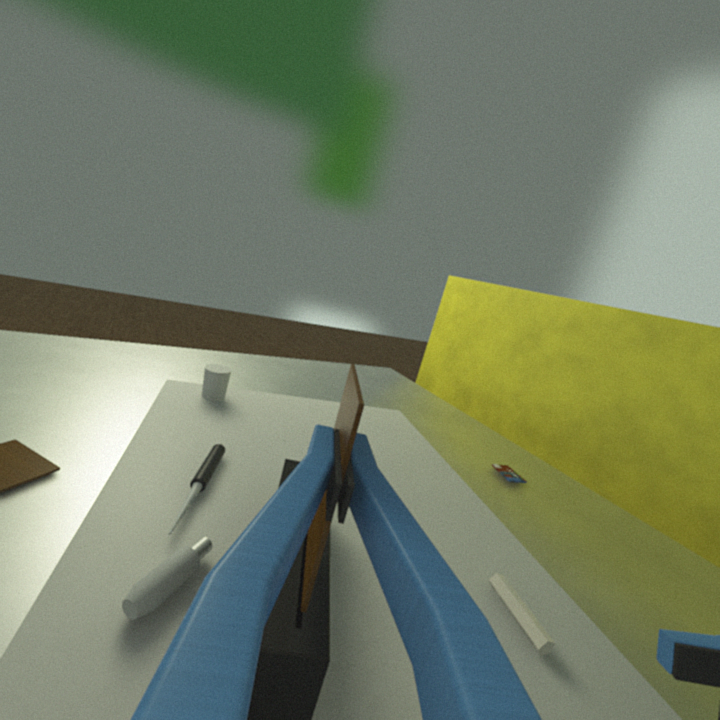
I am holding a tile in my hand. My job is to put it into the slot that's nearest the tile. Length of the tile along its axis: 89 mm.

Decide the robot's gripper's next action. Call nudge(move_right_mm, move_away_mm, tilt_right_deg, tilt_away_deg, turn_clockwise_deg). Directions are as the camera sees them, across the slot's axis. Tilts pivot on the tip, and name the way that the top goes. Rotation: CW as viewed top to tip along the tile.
nudge(-0.3, 0.0, 0, 0, 0)
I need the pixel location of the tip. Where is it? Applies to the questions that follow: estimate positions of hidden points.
x=307, y=560
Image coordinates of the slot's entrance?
x=303, y=574
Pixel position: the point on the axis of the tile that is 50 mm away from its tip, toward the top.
x=333, y=465
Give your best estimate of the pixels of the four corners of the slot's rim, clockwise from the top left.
x=304, y=533, x=309, y=534, x=301, y=628, x=295, y=627
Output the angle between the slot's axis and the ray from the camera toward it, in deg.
45 degrees
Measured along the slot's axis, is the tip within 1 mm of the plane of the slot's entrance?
no
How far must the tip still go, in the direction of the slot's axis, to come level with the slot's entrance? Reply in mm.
7.7 mm
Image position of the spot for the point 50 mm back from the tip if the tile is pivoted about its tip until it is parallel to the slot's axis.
x=333, y=465
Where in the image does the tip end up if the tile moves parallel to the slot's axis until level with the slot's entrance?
x=303, y=574
